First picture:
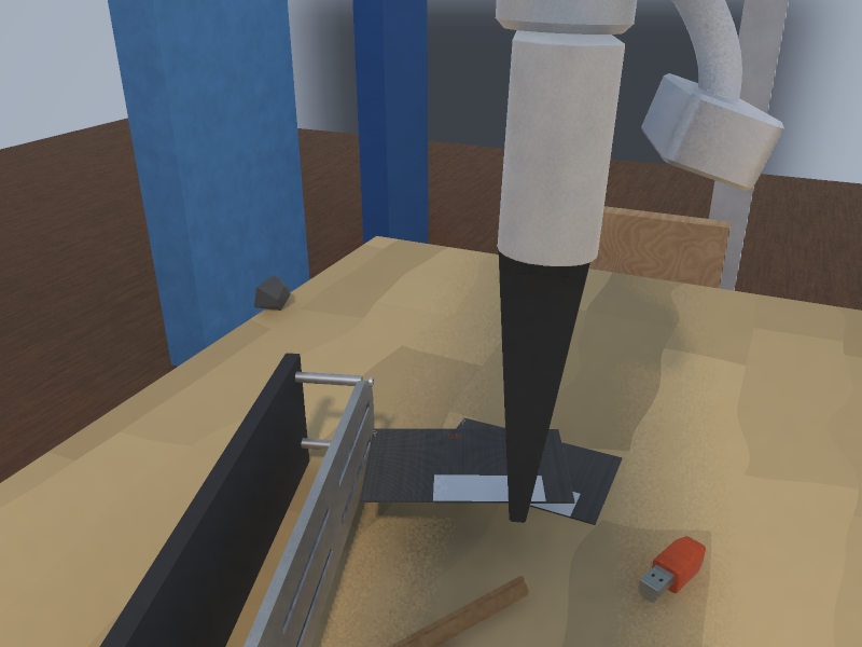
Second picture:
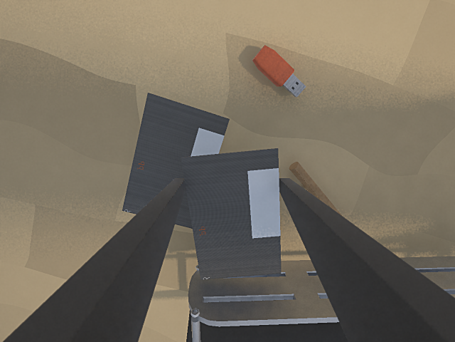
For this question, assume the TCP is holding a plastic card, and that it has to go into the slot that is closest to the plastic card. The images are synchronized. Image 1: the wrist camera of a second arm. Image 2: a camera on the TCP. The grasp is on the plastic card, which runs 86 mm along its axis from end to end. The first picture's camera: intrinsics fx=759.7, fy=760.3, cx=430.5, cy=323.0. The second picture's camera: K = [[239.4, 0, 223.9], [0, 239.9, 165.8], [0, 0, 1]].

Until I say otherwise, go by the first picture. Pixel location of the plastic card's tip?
(367, 462)

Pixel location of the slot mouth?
(357, 476)

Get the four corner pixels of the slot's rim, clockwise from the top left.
(370, 436), (370, 442), (342, 522), (342, 516)

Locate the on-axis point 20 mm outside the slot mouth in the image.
(403, 480)

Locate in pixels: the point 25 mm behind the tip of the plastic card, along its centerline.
(424, 463)

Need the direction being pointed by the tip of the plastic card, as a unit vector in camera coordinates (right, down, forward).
[-1.00, 0.00, 0.04]

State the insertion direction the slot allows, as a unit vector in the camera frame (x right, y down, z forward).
[-0.99, -0.05, 0.12]

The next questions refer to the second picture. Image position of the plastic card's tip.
(240, 276)

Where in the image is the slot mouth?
(245, 275)

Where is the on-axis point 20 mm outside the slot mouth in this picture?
(246, 250)

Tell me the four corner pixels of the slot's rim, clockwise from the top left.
(205, 274), (284, 272), (286, 275), (204, 278)

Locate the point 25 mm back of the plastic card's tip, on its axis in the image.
(237, 245)

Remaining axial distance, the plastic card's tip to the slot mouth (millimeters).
3.6 mm

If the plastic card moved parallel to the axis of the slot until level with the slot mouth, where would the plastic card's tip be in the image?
(240, 280)

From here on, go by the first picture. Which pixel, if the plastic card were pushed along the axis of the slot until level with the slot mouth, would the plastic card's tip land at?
(358, 462)

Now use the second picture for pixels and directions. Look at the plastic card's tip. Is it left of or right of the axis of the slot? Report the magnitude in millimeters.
Left, 3.2 mm

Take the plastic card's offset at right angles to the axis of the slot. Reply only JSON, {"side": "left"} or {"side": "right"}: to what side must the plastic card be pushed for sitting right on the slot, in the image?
{"side": "right"}

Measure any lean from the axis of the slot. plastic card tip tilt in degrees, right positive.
5

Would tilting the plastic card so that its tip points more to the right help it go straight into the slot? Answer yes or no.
no

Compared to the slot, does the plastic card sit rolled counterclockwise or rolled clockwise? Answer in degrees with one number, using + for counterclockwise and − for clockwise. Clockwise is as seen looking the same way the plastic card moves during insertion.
-2

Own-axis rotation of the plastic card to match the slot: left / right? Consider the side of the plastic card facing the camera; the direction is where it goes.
Right

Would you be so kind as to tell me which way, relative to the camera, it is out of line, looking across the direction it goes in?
Toward the camera

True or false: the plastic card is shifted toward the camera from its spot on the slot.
True

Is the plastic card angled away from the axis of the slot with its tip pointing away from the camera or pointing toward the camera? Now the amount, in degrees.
Away, 2°

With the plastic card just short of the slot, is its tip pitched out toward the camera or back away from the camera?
Back away from the camera
